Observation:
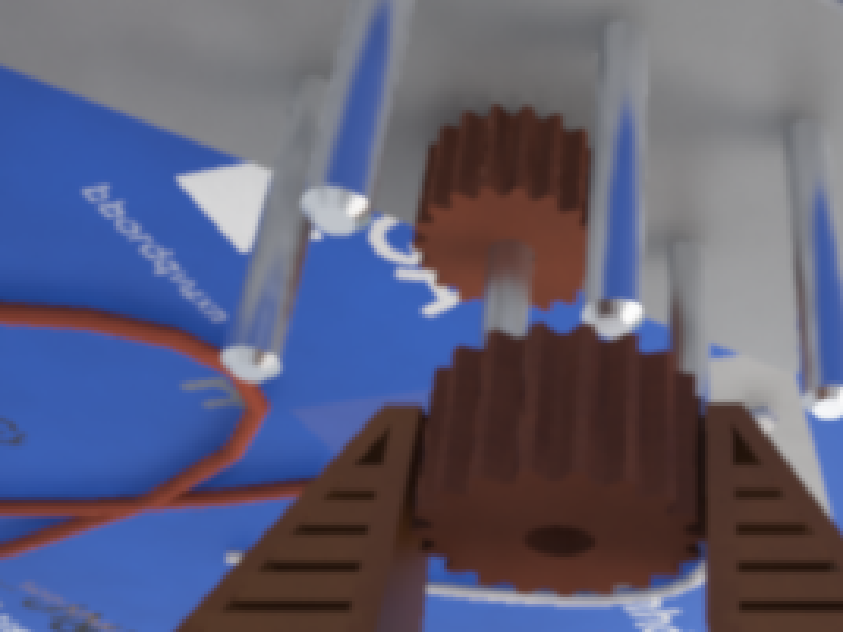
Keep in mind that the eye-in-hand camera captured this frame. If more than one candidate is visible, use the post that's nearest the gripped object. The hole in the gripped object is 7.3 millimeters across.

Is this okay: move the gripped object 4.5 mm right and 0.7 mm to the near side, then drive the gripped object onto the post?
Yes. It's already straight, so go ahead.
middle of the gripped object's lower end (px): (568,402)
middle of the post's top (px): (612,326)
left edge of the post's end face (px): (593,325)
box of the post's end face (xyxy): [594, 315, 630, 337]
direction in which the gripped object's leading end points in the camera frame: [0.01, -0.85, 0.53]
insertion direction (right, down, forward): [0.01, -0.85, 0.53]
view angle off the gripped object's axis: 58°
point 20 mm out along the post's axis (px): (606,480)
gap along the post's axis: 10.2 mm
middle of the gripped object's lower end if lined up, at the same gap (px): (609,401)
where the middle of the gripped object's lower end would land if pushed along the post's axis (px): (572,327)
